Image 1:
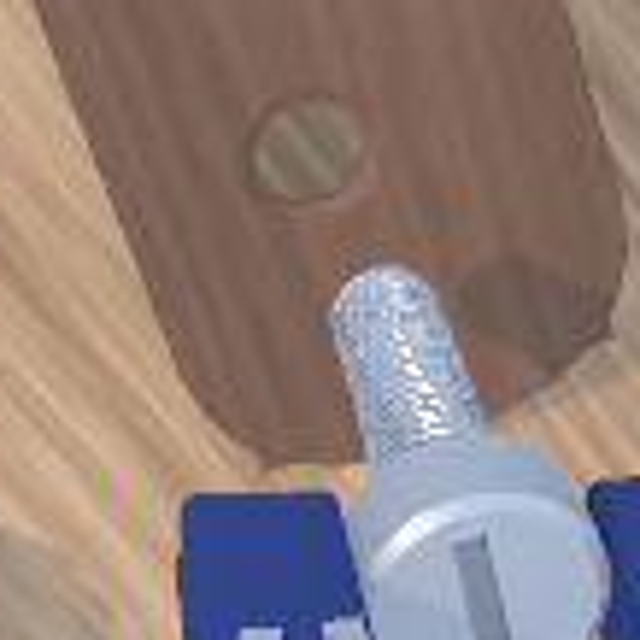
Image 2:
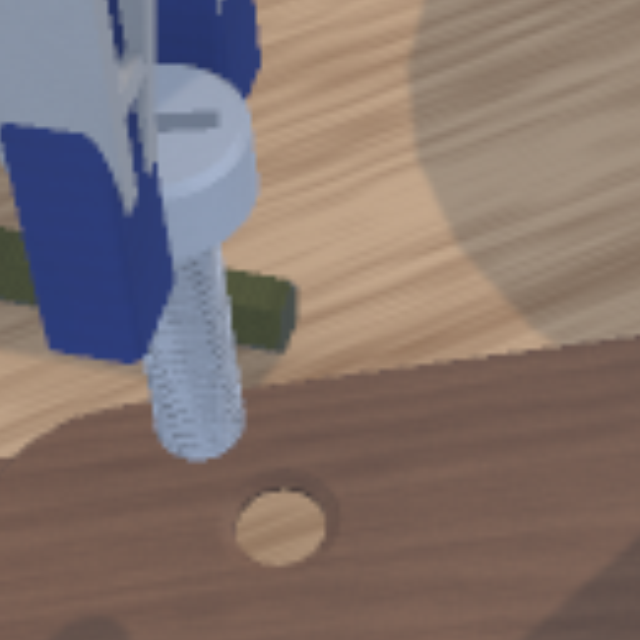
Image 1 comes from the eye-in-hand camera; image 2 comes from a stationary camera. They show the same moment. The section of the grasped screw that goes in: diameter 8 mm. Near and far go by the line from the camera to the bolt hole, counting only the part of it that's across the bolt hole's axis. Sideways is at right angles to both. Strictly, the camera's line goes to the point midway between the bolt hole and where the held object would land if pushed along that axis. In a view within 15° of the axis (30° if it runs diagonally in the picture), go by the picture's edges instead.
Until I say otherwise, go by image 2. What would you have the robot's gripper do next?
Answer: Tilt the grasped screw's tail end 3° toward the camera, pivoting on its tip. Move the grasped screw 5 mm right. Then slide it straight in.
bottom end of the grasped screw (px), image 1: [383, 312]
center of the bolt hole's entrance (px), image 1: [311, 157]
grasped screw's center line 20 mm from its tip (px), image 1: [431, 451]
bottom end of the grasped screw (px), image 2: [201, 426]
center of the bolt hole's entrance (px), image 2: [279, 520]
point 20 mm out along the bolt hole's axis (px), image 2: [259, 400]
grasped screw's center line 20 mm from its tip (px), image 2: [177, 278]
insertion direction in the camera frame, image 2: [0.04, 0.65, 0.76]
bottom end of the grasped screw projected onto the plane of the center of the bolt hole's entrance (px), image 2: [222, 531]
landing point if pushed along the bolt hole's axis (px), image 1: [335, 213]

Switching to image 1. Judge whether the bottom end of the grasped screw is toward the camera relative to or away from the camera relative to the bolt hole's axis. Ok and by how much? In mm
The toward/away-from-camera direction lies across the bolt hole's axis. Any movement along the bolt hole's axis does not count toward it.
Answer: 5 mm away

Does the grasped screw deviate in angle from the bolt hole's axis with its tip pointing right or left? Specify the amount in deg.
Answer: 3° right

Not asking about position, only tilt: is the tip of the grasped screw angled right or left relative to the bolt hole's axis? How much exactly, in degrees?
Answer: 3° right
